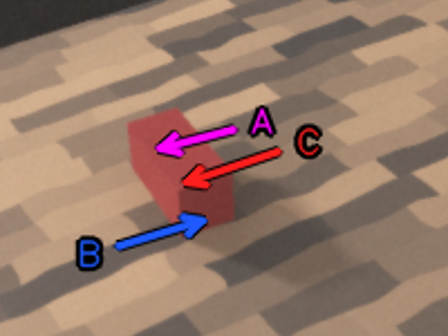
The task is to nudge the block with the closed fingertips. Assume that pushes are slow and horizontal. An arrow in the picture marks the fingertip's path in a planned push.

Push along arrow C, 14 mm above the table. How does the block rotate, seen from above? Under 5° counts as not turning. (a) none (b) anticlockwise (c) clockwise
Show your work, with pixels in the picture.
The push goes from [277, 151] to [186, 182].
In the picture, it goes mostly left.
The center of mass is at [179, 170].
The push's line passes below the center of mass.
Pushing left, below the center of mass, turns it clockwise.
Answer: c
